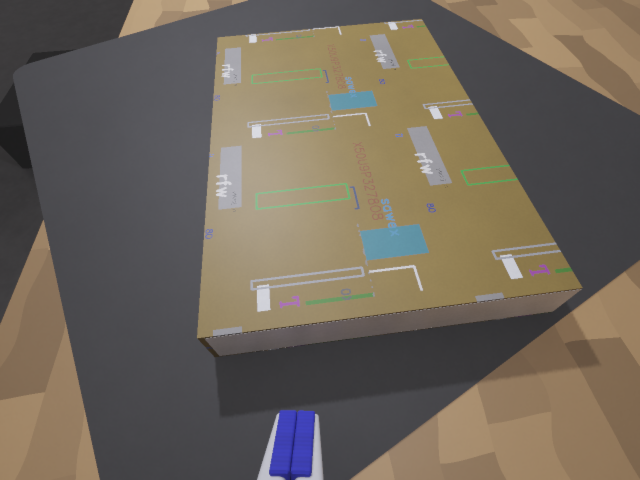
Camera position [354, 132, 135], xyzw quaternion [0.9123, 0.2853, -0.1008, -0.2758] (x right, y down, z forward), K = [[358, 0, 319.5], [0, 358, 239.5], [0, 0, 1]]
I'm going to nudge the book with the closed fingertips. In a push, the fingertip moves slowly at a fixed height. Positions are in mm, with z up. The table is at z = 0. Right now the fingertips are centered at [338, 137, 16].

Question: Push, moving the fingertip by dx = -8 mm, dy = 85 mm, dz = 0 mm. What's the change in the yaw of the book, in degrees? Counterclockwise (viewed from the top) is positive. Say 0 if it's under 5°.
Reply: 12
